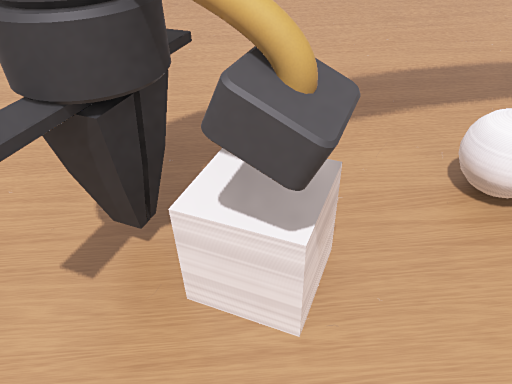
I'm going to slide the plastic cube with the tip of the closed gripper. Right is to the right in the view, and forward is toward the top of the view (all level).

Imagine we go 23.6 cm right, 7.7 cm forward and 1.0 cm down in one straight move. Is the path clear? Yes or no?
No
